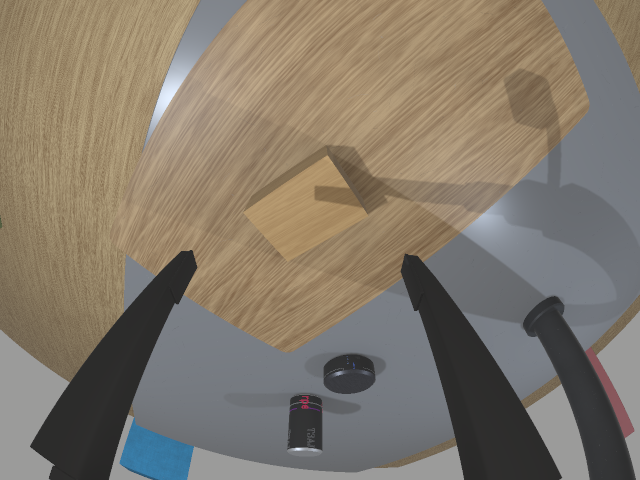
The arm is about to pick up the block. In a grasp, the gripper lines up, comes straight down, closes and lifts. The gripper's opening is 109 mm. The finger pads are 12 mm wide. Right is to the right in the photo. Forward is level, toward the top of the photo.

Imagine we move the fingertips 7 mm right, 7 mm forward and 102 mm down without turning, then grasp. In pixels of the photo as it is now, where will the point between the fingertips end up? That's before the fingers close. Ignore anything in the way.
[313, 177]

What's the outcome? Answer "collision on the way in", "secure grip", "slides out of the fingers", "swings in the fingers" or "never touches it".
slides out of the fingers

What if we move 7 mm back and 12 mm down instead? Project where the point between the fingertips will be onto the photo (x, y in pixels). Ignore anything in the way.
[298, 258]

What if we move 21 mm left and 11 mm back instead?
[258, 278]

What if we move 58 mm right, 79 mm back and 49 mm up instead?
[397, 411]

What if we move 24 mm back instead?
[298, 295]

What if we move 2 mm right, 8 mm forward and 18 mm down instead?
[302, 229]

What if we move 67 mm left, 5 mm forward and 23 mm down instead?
[188, 230]

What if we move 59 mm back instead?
[301, 334]

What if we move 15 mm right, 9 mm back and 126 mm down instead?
[322, 185]
